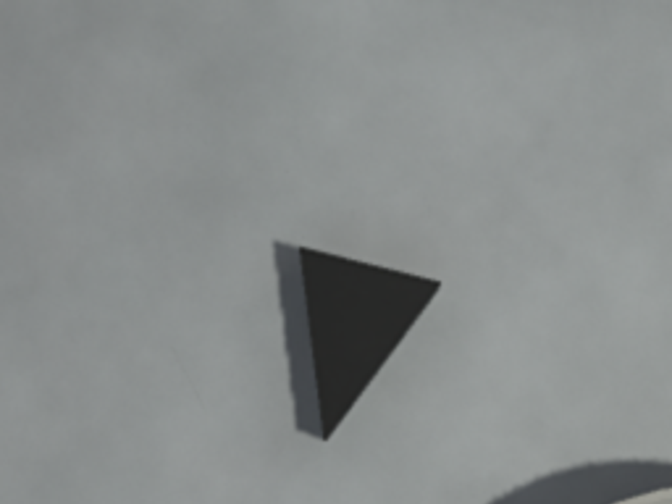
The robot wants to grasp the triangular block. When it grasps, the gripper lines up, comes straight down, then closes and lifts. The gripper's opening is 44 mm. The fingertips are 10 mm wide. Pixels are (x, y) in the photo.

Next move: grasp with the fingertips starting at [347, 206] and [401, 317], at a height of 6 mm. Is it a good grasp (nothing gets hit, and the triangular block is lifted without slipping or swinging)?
No.
